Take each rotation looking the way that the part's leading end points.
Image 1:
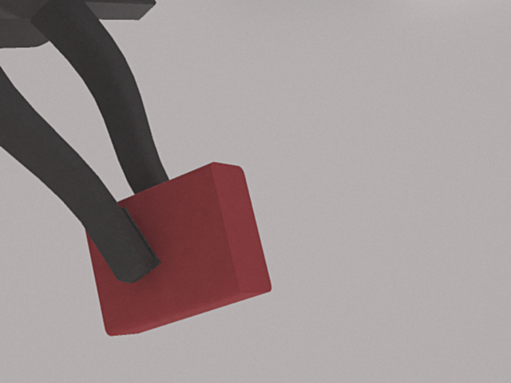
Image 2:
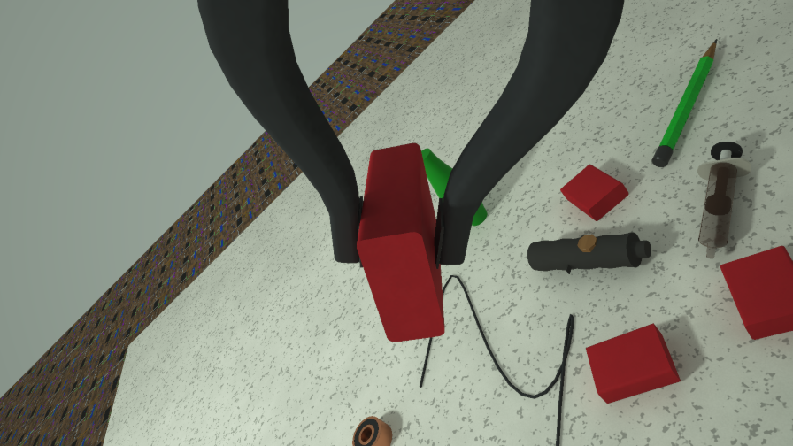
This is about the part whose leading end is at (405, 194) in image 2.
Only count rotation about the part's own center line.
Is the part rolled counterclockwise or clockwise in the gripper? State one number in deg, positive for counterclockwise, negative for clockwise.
+14.0
